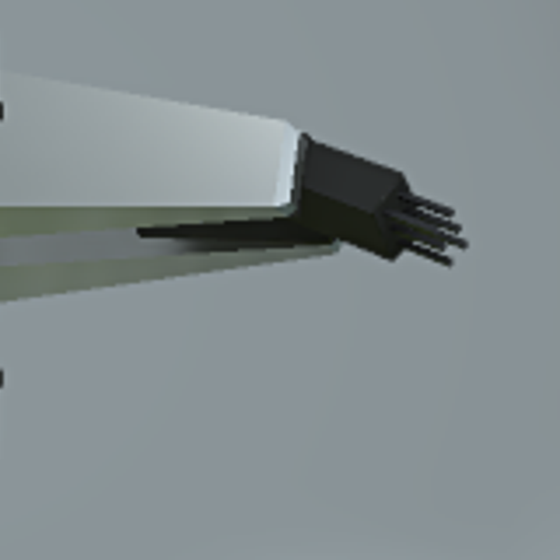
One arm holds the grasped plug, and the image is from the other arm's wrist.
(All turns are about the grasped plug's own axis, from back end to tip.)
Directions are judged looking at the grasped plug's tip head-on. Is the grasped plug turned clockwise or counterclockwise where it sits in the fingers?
clockwise
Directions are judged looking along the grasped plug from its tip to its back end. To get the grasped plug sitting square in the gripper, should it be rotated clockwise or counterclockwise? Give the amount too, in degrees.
counterclockwise, 21.0°
